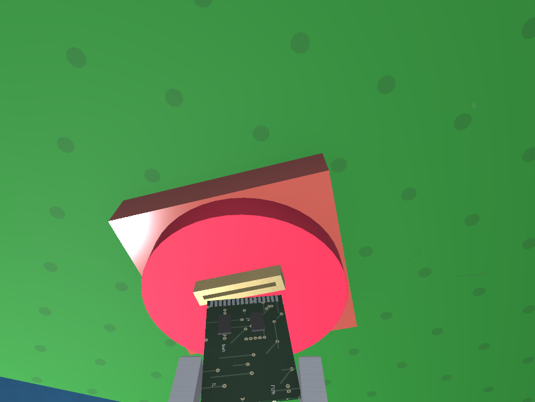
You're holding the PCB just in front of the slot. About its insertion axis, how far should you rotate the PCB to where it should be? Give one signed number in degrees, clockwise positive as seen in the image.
-14.5°
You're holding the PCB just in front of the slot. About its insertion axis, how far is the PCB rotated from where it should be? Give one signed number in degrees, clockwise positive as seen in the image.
+14.5°
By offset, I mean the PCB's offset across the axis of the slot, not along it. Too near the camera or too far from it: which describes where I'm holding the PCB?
Too far from it.
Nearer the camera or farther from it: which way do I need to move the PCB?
Nearer the camera.
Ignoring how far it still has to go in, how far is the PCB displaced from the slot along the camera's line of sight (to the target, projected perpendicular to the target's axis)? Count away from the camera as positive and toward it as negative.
+3 mm
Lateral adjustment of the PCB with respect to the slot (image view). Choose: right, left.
Left
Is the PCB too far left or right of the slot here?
right
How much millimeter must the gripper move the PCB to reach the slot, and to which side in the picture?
3 mm to the left
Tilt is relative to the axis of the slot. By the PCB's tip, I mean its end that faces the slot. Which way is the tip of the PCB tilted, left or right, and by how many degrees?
Left, 5.8 degrees
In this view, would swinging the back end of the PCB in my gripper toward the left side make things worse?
No
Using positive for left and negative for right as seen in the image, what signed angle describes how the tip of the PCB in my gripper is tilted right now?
5.8°
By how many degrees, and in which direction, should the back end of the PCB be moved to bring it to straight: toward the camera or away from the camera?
2.1°, away from the camera
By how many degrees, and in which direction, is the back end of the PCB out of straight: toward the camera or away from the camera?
2.1°, toward the camera
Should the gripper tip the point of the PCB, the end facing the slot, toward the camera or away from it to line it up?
Toward the camera
